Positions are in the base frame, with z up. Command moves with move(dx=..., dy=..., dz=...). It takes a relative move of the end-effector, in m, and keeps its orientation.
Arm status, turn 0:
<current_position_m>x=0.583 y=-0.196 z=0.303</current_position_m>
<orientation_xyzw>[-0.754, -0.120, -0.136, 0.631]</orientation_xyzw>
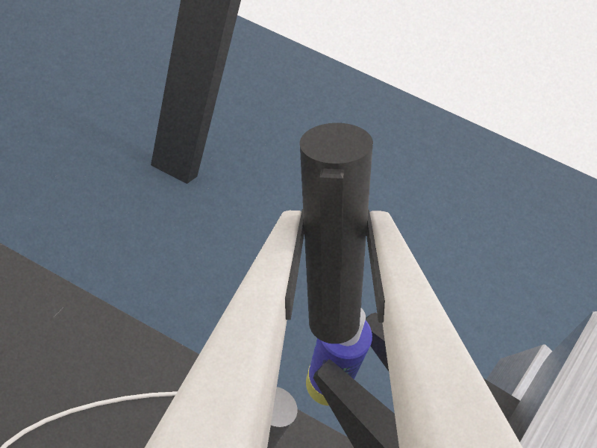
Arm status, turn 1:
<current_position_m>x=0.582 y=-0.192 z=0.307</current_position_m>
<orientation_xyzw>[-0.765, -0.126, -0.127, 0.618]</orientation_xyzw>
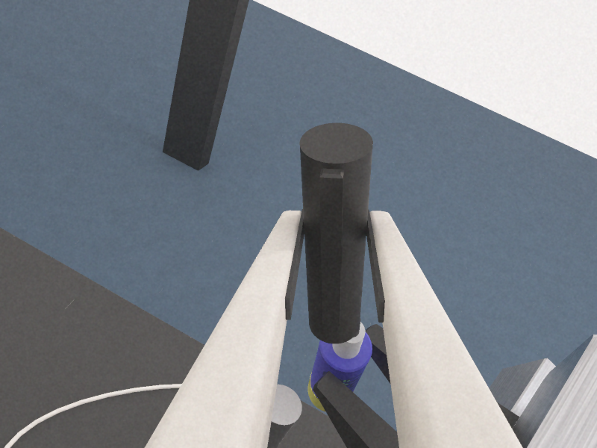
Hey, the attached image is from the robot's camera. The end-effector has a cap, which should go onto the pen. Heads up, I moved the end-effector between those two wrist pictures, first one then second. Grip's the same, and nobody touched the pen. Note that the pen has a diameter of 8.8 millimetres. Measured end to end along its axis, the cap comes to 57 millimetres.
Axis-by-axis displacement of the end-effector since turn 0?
x=-0.001 y=0.004 z=0.004
